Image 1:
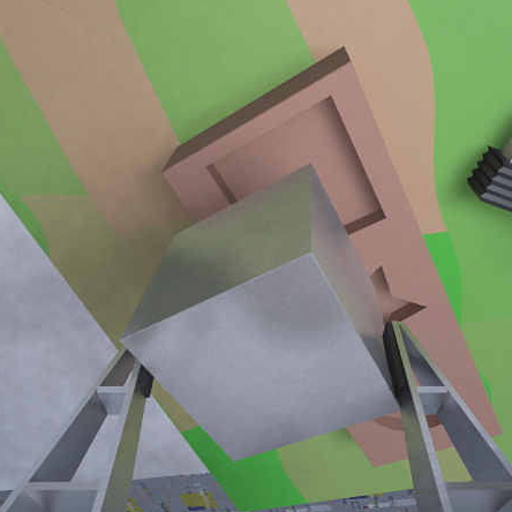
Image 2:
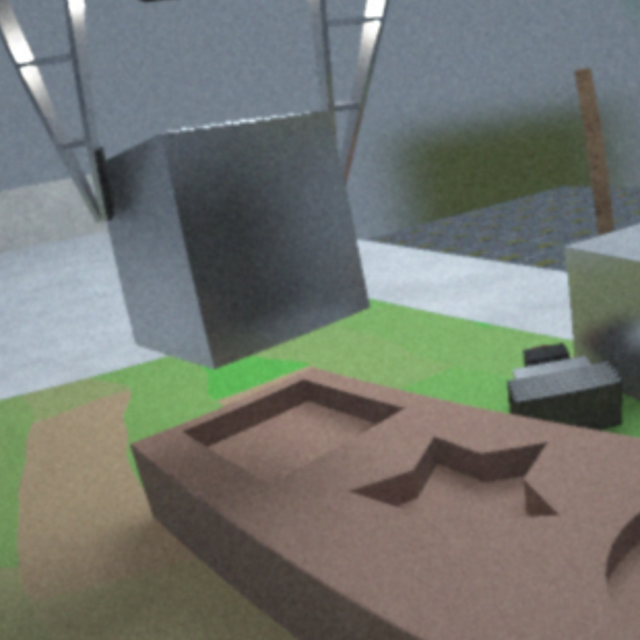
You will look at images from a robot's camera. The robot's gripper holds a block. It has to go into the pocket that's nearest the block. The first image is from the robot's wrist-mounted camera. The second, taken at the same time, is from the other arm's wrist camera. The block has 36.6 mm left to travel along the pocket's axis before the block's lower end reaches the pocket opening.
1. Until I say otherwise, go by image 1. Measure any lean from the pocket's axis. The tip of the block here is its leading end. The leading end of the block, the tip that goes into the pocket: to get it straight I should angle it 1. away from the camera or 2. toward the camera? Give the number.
2
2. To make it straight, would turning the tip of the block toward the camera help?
Yes
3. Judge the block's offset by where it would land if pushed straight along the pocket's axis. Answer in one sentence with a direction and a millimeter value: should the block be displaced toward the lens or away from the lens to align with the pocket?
It should be displaced 10 mm toward the lens.
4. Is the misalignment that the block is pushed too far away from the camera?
Yes
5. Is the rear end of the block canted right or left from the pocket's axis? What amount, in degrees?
Left, 1 deg
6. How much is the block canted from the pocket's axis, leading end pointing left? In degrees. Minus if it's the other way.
-1
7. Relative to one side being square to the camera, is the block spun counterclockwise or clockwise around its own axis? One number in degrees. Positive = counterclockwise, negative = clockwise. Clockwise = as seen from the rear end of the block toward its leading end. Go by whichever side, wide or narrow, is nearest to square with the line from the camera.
35
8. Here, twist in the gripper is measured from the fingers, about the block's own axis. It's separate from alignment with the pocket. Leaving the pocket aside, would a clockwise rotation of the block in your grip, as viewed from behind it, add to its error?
No
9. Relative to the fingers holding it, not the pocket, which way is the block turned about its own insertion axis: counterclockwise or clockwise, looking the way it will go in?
Counterclockwise
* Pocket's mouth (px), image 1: (298, 193)
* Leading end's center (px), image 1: (278, 262)
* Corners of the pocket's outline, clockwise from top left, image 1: (205, 166), (331, 95), (386, 218), (273, 269)
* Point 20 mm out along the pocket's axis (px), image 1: (298, 216)
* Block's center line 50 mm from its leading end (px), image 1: (267, 359)
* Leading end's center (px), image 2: (247, 329)
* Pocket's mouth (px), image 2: (289, 422)
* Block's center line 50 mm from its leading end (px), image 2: (210, 160)
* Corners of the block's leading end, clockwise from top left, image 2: (135, 345), (269, 301), (370, 307), (214, 370)
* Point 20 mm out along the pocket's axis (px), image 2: (277, 366)
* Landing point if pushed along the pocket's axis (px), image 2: (271, 439)
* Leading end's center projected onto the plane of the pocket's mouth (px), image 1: (281, 214)
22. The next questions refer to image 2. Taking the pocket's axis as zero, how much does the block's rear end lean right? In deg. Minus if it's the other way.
-1
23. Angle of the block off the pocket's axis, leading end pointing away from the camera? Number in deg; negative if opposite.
-3
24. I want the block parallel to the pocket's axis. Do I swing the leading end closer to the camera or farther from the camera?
Farther
